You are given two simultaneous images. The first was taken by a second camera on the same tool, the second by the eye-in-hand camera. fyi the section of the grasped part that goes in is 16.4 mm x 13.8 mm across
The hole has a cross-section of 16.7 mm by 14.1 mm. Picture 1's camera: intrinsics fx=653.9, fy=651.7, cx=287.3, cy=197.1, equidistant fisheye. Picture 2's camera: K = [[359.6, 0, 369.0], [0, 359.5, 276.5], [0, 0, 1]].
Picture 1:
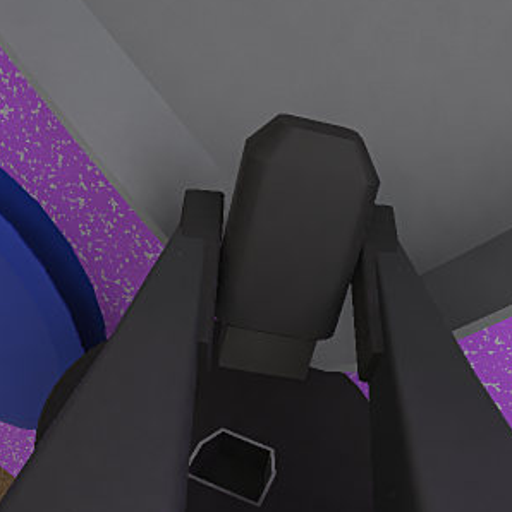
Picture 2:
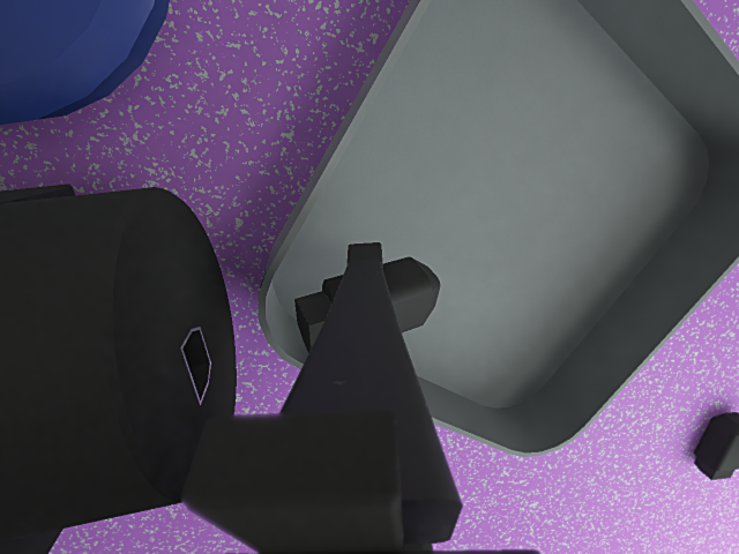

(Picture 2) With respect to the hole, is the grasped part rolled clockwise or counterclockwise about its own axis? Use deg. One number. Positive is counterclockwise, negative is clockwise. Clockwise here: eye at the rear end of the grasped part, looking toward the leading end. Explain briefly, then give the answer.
Across its leading end, its midline runs from x=295, y=311 to x=309, y=344
Matched to the hole, that would run from x=296, y=318 to x=308, y=337
So it's rolled about 22° counterclockwise
Answer: 22
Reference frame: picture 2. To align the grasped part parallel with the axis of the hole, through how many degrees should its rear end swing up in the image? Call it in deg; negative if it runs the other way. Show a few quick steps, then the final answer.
Leading end at x=302, y=327
30 mm back along its center line: x=389, y=299
If it were straight, that would be at x=398, y=311
The difference has a component of 13.7 px up in the image
At about 3.1 px/mm, that's 13.7 / 3.1 = 4.4 mm
Its rear end leans asin(4.4 / 30) = 8° that way, so its leading end points down in the image
Answer: -8
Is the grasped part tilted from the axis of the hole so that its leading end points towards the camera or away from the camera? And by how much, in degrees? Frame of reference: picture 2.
13 deg towards
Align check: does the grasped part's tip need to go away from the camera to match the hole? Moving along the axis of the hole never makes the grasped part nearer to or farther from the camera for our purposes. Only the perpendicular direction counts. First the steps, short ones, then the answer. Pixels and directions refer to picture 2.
Picture 2: leading end at x=302, y=327, hole at x=198, y=360
Picture 1: leading end at x=260, y=354, hole at x=234, y=463
Let g be the gap along the axis, d the offset away from picture 2's camera, and s the offset downward in picture 2
s ≈ -4.5 mm
In picture 2 it looks 29.0 mm out along the axis: 0.94 g + 0.33 d + 0.01 s = 29.0
In picture 1 it looks 0.5 mm across the axis (right is positive): 0.69 d + 0.73 s = 0.5
Solving: g = 29.0 mm, d = 5.5 mm
Answer: No
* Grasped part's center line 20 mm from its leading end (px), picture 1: x=284, y=263
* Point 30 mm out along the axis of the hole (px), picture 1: x=252, y=376
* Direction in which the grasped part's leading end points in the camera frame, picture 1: [-0.24, 0.93, 0.30]
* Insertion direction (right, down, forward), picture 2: [-0.98, 0.15, -0.13]
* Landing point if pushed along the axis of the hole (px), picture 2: x=203, y=343
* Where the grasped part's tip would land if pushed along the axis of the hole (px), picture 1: x=241, y=439
